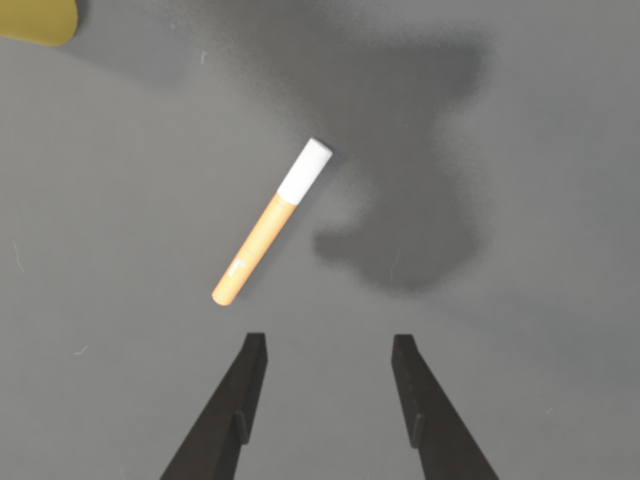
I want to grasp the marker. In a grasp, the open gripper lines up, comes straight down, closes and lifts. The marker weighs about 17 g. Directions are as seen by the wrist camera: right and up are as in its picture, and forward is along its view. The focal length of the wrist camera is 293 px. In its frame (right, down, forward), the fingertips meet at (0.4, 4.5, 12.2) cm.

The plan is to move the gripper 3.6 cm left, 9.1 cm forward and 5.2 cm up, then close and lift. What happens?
It's held firmly, and lifts cleanly.

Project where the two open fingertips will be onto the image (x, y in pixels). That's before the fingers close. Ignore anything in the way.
(239, 229) and (310, 229)
